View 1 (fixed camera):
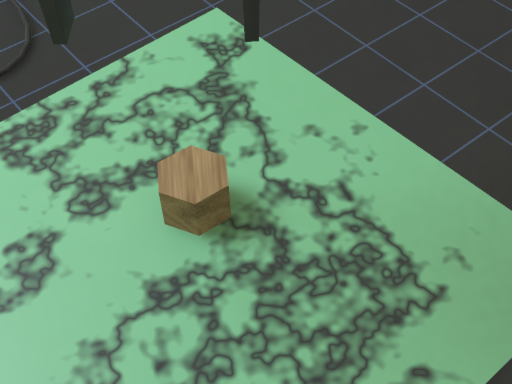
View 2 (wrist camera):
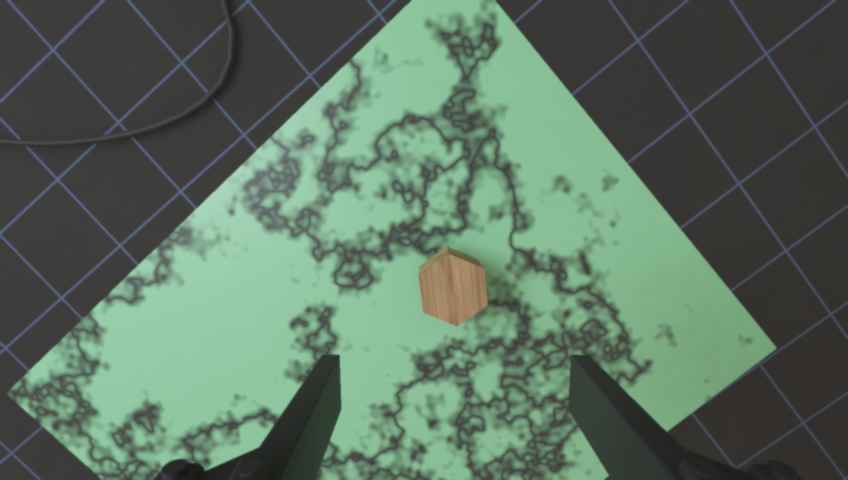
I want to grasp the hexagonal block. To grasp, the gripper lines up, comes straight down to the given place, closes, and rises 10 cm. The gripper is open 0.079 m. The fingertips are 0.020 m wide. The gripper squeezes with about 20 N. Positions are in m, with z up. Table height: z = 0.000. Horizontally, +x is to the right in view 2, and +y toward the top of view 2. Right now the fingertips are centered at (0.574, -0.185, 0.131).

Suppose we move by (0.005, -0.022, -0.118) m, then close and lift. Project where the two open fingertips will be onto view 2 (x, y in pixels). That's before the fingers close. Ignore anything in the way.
(387, 323) and (510, 323)

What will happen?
It slips out as the fingers close.

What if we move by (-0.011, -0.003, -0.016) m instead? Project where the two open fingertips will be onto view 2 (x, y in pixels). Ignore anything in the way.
(322, 369) and (526, 369)

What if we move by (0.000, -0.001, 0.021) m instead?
(326, 419) and (593, 420)

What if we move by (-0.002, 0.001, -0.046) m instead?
(358, 331) and (530, 331)

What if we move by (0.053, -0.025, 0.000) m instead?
(493, 448) and (717, 448)
